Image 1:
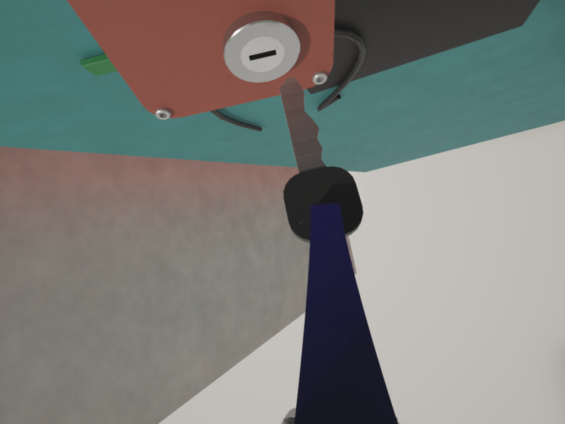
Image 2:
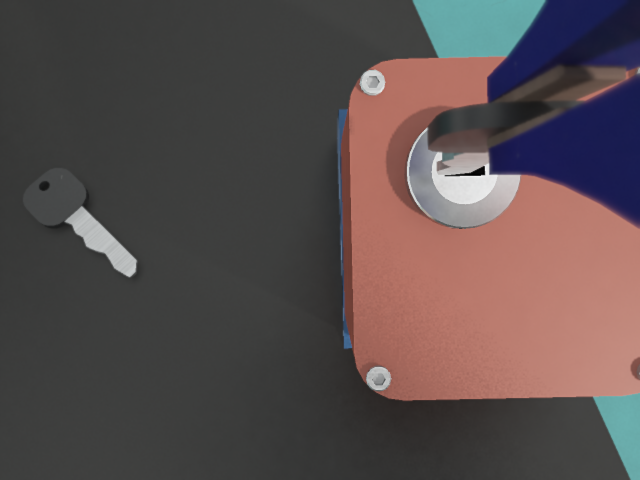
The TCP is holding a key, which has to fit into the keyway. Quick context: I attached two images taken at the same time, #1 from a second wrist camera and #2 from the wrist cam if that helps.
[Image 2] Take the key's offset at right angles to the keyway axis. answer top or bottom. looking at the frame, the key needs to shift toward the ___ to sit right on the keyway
top

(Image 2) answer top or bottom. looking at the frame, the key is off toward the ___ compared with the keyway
bottom

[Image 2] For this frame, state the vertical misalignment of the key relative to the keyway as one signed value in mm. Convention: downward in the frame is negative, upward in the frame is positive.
-1.0 mm

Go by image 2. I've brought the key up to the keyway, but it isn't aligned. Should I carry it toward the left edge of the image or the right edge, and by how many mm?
The right edge, 7.2 mm

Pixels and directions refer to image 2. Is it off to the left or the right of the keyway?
left

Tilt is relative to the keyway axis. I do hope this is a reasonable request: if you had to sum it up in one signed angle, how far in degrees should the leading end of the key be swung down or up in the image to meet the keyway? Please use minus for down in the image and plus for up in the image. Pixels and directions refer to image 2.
+2°
